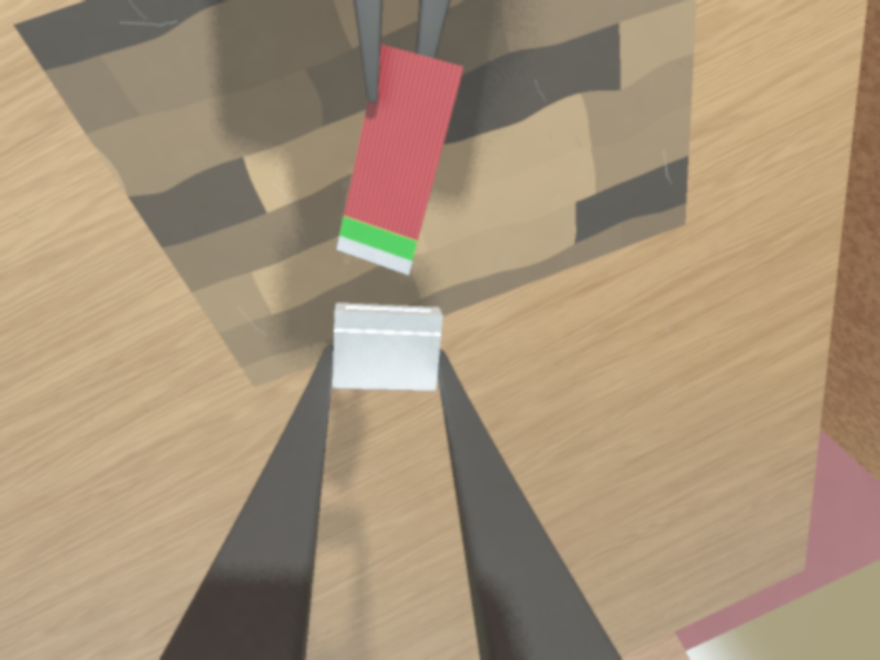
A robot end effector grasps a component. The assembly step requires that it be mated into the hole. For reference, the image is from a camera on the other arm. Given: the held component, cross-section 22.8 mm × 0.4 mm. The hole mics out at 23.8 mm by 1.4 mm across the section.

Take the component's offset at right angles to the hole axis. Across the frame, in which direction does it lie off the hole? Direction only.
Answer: left
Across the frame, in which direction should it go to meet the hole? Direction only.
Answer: right
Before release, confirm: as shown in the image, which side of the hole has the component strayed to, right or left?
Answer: Left
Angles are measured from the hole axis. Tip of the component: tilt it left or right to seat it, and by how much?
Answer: Right by 10°
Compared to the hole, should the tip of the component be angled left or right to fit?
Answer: Right.
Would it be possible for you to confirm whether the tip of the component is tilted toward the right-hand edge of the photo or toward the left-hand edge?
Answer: It is tilted toward the left-hand edge.
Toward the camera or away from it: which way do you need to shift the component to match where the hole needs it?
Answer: Toward
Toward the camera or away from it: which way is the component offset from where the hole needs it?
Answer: Away
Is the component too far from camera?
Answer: Yes
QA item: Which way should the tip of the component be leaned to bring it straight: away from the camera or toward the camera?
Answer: The tip should be leaned 3° toward the camera.
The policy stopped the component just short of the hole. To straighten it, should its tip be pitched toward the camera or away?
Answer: Its tip should be pitched toward the camera.
